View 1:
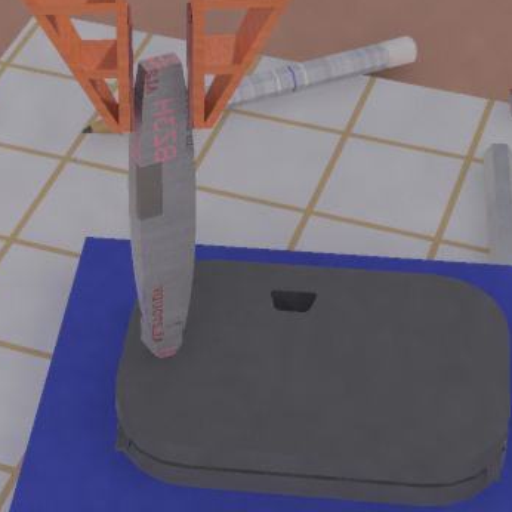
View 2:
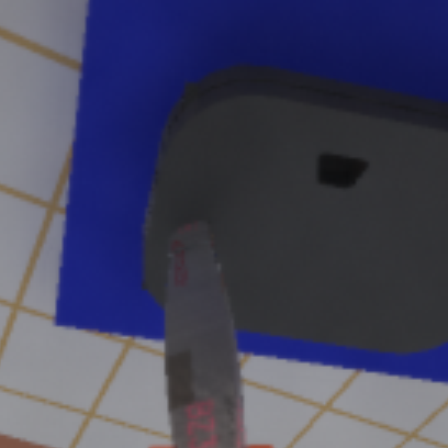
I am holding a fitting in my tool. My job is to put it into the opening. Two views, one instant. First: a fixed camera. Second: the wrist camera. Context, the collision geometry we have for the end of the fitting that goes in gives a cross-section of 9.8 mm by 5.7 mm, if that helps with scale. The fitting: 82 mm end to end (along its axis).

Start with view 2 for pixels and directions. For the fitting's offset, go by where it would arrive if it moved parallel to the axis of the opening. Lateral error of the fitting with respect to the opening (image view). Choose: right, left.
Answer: Left
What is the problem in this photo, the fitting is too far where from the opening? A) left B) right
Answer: A
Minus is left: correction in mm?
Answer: 33.6 mm
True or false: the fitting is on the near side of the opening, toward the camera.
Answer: False
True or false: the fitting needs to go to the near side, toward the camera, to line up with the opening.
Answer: True
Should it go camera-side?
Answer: Yes.
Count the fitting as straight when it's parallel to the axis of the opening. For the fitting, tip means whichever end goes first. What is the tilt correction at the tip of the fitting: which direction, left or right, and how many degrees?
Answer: Right, 2°
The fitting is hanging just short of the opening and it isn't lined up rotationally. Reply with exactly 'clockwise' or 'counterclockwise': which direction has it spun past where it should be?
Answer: counterclockwise
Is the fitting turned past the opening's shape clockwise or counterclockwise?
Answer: counterclockwise
